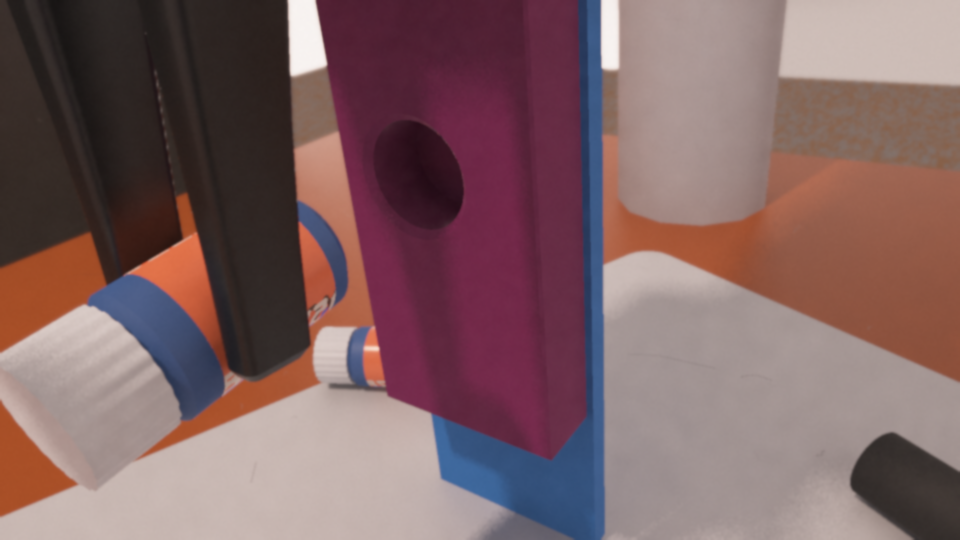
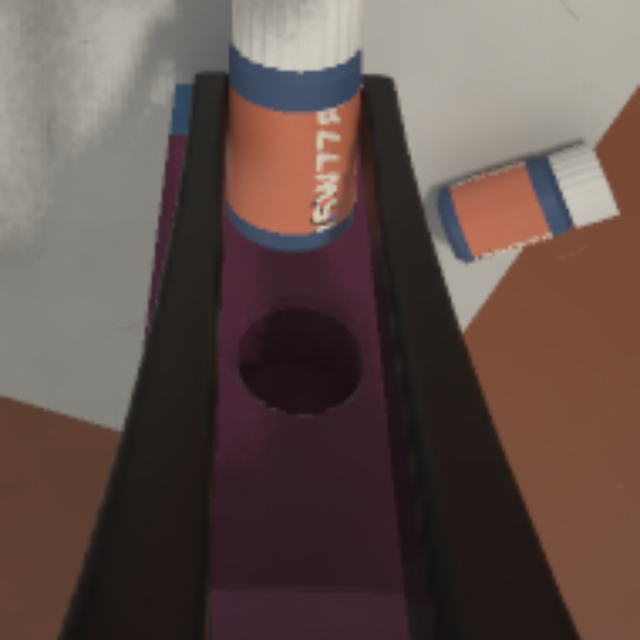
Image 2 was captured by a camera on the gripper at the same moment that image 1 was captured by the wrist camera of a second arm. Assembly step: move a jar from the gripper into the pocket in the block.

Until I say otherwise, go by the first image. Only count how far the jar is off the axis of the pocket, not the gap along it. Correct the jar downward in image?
No
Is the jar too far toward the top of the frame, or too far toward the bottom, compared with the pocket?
Too far toward the bottom
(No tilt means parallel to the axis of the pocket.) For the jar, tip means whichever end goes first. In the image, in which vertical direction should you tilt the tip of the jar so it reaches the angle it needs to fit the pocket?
Down
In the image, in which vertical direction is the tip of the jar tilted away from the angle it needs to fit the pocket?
Up
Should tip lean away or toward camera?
away
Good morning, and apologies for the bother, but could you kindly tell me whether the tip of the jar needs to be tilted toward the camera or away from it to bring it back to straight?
Away
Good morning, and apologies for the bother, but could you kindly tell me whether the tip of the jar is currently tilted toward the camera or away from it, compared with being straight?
Toward
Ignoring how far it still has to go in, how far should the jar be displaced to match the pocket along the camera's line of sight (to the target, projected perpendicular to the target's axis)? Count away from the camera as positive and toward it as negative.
+2.5 mm
